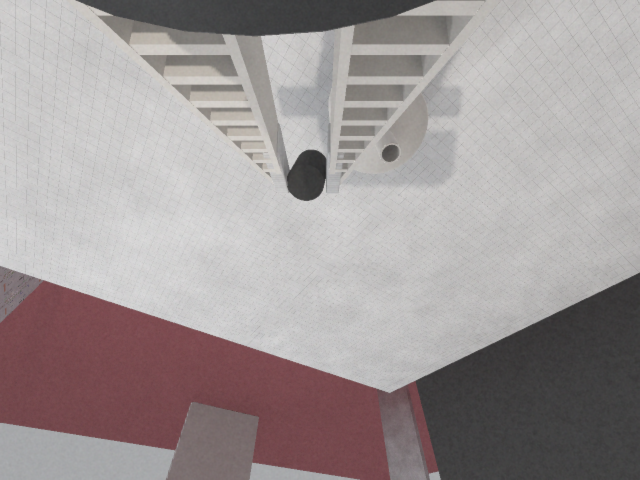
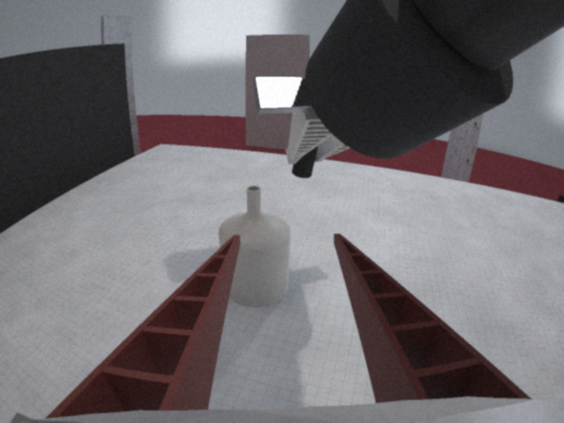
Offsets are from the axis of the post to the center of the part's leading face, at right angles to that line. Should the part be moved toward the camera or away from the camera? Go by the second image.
toward the camera
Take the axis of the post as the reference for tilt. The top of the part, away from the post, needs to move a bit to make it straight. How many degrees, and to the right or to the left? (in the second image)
8° to the left
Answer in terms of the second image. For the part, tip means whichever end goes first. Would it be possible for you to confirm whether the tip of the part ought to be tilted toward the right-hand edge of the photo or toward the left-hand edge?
It ought to be tilted toward the right-hand edge.
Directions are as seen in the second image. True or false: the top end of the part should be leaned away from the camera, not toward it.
True
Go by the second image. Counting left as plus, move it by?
37.2 mm
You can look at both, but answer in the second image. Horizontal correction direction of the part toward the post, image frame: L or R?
L
